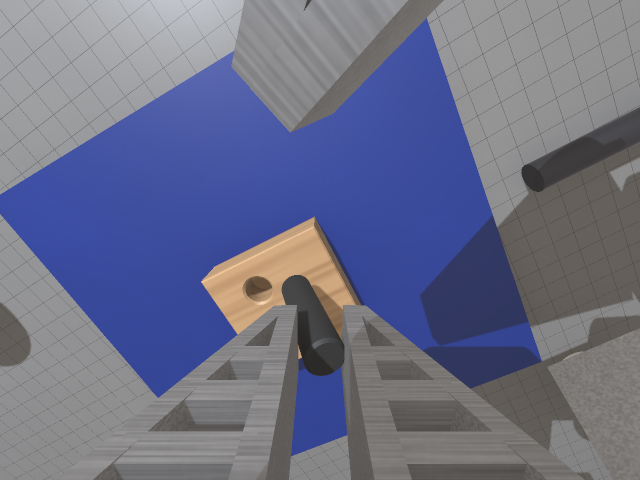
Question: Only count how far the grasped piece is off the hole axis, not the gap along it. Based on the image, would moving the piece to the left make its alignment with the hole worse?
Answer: No
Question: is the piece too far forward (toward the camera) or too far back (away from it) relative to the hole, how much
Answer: too far forward, 8.3 mm
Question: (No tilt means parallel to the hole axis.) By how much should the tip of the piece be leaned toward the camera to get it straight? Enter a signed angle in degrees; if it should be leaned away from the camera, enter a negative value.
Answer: 6°
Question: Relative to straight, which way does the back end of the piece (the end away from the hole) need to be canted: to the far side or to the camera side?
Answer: Far side
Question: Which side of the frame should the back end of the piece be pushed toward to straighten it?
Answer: Left
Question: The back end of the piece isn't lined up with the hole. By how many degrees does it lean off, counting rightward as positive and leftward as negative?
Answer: +14°
